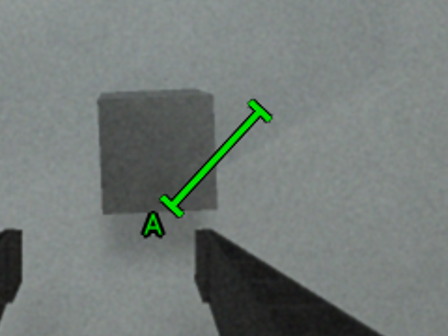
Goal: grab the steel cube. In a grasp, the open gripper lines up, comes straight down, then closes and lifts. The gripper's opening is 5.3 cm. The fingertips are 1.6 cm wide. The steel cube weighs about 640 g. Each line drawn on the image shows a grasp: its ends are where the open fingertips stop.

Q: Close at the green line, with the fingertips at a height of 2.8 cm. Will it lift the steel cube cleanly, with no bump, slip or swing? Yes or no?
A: No
